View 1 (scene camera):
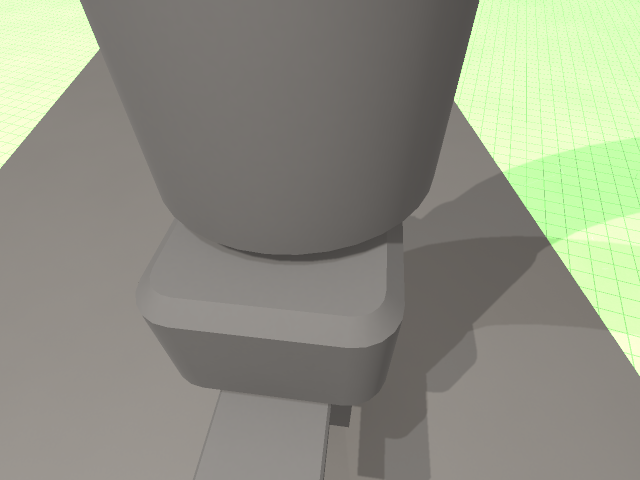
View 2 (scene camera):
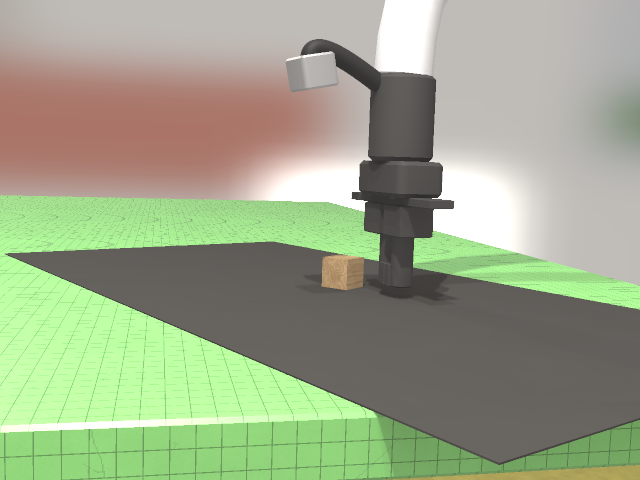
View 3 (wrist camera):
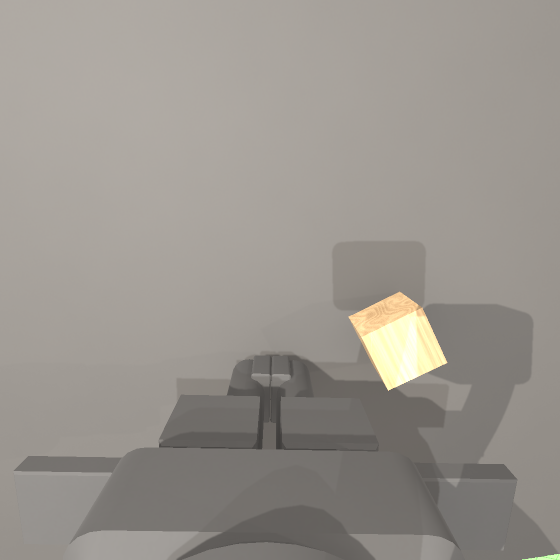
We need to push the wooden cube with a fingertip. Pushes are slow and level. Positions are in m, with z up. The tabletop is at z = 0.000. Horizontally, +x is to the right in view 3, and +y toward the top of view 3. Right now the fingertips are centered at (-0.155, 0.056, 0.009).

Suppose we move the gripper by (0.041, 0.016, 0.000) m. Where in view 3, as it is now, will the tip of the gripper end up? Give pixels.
(372, 341)

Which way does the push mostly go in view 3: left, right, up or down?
right

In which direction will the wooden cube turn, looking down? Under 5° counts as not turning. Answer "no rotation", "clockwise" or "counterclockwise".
no rotation
